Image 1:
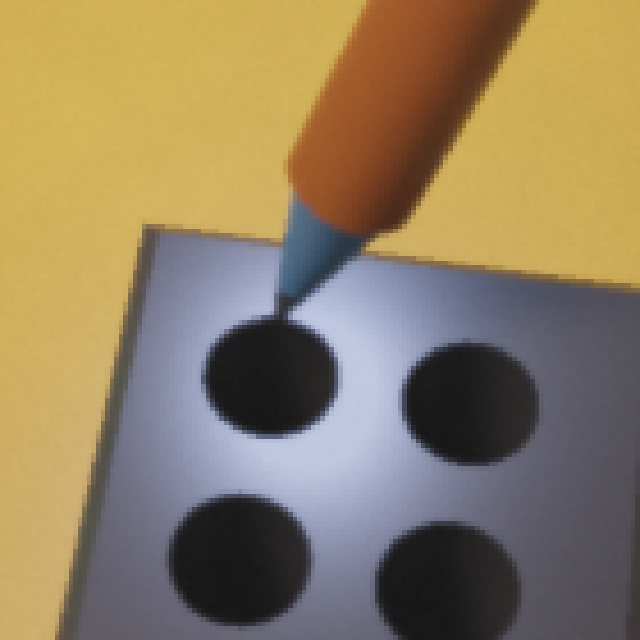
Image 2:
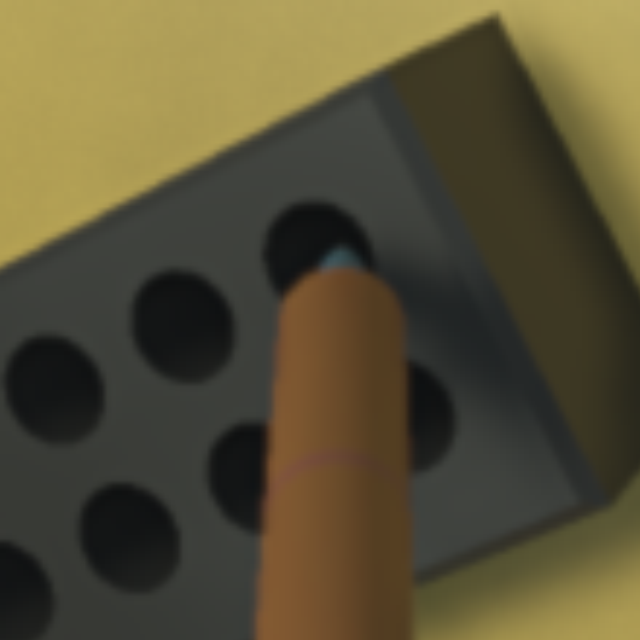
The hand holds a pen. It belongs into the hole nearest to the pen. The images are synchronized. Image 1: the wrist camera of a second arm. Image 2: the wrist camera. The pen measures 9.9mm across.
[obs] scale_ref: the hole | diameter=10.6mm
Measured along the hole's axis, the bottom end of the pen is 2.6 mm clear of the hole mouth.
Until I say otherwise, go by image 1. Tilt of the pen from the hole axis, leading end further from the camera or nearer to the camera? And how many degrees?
Nearer, 12°

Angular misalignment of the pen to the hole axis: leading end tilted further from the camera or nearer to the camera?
Nearer

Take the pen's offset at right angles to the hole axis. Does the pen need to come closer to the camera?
Yes.

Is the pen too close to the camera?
No.

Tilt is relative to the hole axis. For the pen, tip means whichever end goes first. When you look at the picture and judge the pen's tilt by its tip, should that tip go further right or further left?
The tip should go further right.
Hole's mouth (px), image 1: x=271, y=376
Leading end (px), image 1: x=278, y=315
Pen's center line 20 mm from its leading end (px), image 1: x=377, y=136
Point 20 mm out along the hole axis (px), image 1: x=270, y=239
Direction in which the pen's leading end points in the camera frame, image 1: [-0.32, 0.63, 0.70]
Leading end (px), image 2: x=343, y=249
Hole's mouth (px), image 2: x=318, y=259
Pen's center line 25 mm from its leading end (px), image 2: x=340, y=381
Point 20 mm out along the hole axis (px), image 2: x=220, y=321
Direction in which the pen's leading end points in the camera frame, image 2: [0.01, -0.30, 0.95]
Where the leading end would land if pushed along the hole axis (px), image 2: x=354, y=242
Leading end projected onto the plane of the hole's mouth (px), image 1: x=278, y=332

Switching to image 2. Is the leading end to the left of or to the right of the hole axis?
Right
